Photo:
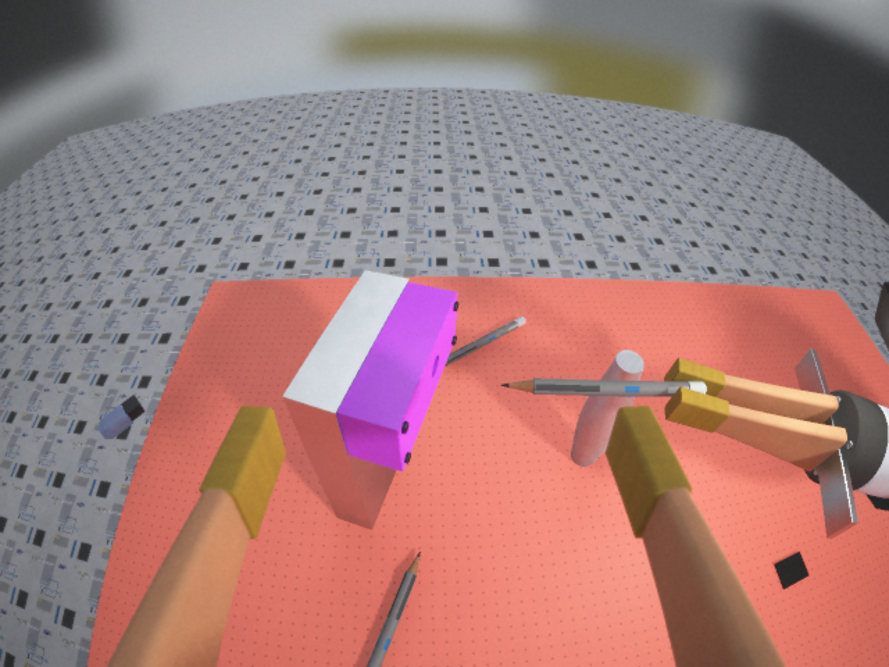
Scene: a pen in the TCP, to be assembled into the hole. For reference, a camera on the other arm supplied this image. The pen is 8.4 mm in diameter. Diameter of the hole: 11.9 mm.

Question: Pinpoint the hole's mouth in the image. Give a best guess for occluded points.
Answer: [435, 366]
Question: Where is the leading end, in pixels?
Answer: [501, 385]
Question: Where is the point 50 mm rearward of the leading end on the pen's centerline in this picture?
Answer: [595, 387]
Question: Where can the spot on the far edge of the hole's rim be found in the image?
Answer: [437, 366]
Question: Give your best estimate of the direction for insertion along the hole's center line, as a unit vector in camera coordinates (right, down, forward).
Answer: [-0.96, -0.22, 0.18]
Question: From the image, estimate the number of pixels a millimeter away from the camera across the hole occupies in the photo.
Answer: 0.4
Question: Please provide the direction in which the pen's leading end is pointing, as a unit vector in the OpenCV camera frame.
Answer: [-0.99, -0.04, 0.11]
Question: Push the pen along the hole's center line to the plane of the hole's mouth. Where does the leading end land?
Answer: [435, 369]
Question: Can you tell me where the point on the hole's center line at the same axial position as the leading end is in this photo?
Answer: [501, 382]
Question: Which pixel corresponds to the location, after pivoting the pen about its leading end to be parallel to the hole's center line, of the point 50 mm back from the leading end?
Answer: [594, 406]
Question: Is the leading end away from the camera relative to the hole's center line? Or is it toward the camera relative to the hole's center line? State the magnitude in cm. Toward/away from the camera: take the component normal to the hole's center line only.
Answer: Hard to tell from this view: probably between 1.0 cm toward and 0.6 cm away. I'd look again from closer, or from another side.
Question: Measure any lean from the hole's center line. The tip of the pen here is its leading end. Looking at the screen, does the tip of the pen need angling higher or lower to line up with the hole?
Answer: Higher
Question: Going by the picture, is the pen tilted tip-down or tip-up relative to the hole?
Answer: tip-down
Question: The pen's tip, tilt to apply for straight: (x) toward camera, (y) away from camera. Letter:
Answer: y
